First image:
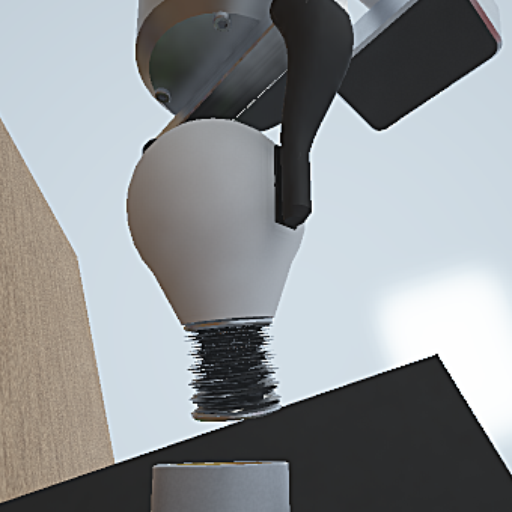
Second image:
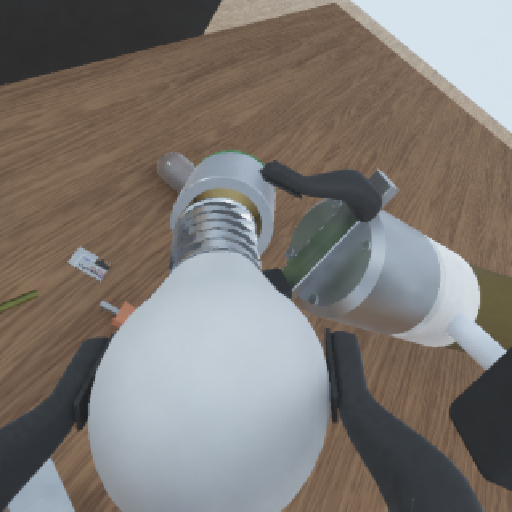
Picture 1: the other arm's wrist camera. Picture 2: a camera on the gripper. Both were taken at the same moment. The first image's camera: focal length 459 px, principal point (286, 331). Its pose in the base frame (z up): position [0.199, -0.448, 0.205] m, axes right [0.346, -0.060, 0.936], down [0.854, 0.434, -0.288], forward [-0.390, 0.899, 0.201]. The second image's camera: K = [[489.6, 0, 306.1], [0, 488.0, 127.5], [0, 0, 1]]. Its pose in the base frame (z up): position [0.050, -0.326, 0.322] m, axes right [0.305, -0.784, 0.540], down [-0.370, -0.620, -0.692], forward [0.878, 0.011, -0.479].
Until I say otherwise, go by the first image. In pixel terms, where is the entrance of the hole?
(222, 463)

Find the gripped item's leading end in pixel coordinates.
(237, 413)

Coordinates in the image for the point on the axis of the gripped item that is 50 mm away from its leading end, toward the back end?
(220, 236)

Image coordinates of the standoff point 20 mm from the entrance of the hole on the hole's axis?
(223, 388)

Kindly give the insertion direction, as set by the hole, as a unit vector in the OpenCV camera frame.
[0.02, 0.97, -0.25]

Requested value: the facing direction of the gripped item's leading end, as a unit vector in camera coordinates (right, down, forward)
[0.09, 1.00, -0.02]

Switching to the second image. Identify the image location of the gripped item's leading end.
(215, 229)

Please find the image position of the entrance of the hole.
(222, 224)

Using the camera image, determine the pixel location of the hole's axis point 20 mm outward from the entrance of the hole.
(213, 253)

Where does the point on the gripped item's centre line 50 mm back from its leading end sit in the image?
(214, 368)

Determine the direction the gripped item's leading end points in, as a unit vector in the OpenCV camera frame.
[-0.16, -0.45, 0.88]

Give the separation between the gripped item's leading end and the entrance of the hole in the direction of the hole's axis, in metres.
0.0134 m

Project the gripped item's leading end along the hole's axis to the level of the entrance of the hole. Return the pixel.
(221, 211)

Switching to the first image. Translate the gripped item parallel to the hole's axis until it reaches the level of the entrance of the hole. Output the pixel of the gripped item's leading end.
(236, 462)

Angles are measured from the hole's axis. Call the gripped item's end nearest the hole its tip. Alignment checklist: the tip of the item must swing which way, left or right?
left

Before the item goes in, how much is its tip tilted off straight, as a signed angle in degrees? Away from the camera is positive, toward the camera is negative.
+13°

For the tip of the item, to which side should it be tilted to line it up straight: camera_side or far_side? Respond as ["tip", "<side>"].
["tip", "camera_side"]

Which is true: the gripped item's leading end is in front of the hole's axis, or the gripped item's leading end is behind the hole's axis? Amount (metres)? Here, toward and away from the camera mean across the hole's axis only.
Behind, 0.0029 m

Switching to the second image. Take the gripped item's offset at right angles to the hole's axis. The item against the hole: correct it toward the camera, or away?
away

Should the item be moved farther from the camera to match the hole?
Yes
